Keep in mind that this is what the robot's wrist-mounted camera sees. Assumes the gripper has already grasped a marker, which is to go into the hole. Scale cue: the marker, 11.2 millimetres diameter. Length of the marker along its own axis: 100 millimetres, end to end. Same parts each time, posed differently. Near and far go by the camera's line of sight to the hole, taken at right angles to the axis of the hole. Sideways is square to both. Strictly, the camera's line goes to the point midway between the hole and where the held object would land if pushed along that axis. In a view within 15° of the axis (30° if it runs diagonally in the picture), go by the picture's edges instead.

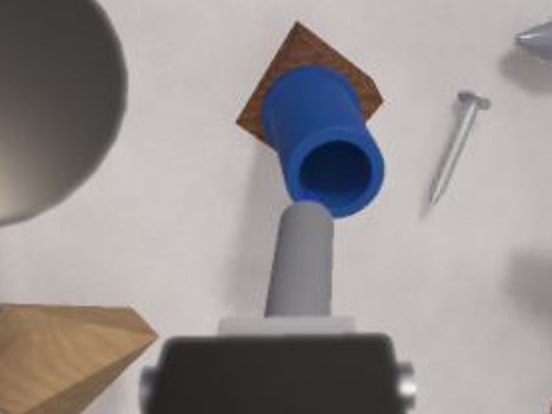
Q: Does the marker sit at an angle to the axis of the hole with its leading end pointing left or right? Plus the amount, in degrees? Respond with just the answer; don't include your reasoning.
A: 10° right
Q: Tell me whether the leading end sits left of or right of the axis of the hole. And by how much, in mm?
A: 6.4 mm left
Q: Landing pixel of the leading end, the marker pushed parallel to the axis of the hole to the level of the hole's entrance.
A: (309, 187)

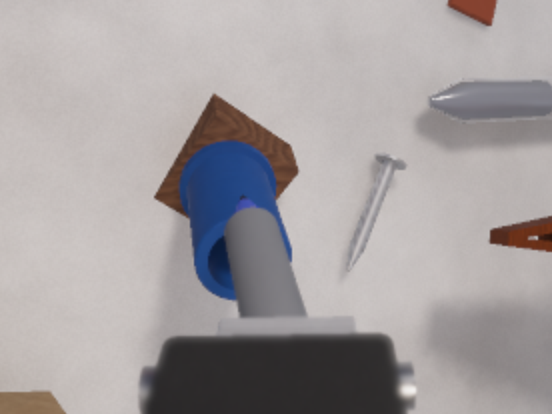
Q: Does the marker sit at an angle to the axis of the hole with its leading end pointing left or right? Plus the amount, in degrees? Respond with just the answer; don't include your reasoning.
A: 0°
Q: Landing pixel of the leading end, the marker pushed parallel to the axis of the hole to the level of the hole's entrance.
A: (242, 196)

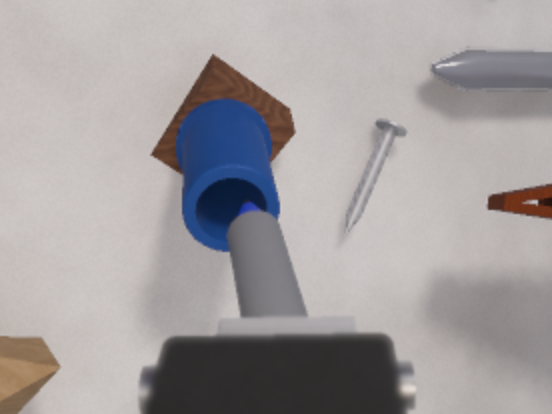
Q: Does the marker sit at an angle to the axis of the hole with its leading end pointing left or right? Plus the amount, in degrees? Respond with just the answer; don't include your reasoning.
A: 2° left
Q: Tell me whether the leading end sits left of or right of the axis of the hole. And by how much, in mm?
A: 3.7 mm right
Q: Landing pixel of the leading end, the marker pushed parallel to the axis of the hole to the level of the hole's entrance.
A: (244, 189)

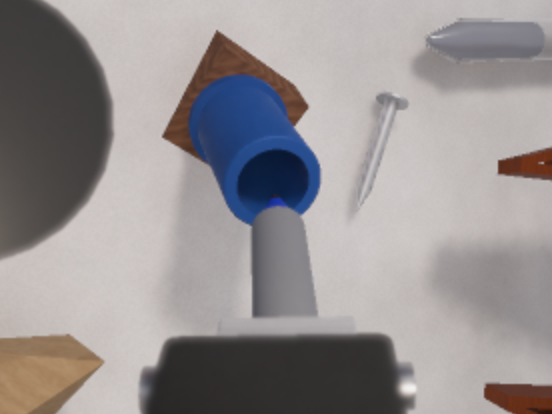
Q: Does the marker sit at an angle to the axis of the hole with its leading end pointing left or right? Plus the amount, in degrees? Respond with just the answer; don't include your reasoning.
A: 11° right
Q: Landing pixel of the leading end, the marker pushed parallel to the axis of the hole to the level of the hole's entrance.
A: (273, 193)

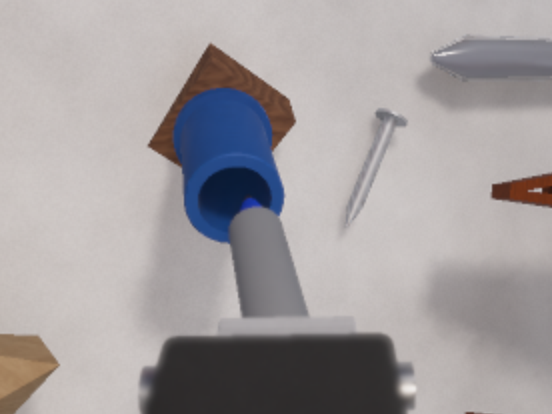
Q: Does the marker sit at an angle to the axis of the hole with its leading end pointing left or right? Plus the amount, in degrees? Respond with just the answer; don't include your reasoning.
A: 0°
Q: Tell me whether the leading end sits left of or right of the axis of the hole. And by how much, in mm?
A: 3.0 mm right
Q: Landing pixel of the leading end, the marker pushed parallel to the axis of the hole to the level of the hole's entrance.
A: (247, 192)

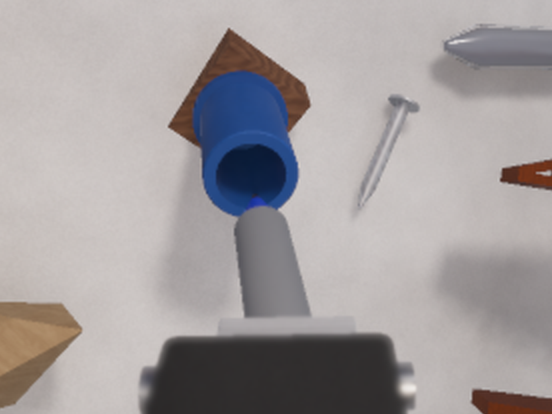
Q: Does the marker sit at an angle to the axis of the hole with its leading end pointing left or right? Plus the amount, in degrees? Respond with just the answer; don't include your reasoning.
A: 0°
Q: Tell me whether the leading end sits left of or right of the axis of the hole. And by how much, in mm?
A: 0.0 mm
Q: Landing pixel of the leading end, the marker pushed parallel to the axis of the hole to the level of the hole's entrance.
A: (251, 176)

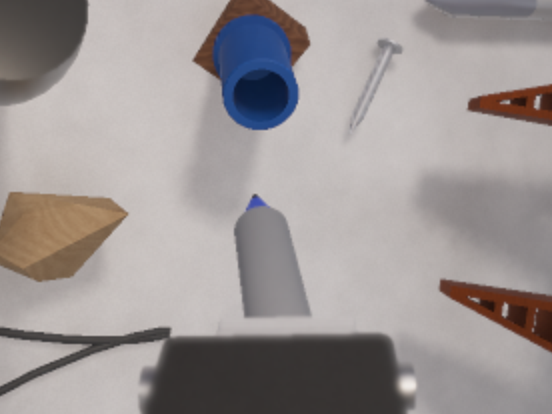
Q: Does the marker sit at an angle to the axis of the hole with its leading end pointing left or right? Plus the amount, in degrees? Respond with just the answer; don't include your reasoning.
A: 1° left
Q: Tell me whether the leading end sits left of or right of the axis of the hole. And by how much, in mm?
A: 6.2 mm left
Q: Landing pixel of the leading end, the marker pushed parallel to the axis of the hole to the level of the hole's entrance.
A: (240, 96)

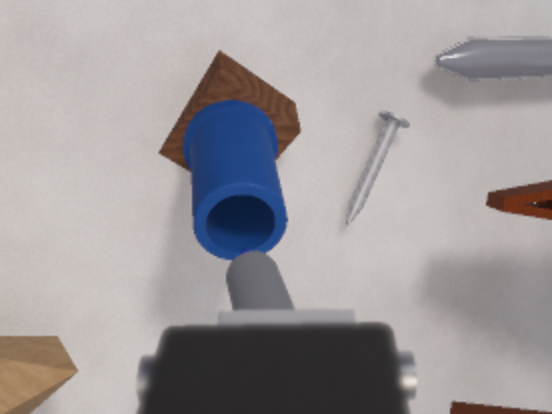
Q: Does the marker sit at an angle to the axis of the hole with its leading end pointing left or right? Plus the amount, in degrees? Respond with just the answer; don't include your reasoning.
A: 4° left
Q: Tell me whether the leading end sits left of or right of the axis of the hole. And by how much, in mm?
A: 0.0 mm
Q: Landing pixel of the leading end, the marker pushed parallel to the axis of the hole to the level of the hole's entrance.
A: (240, 223)
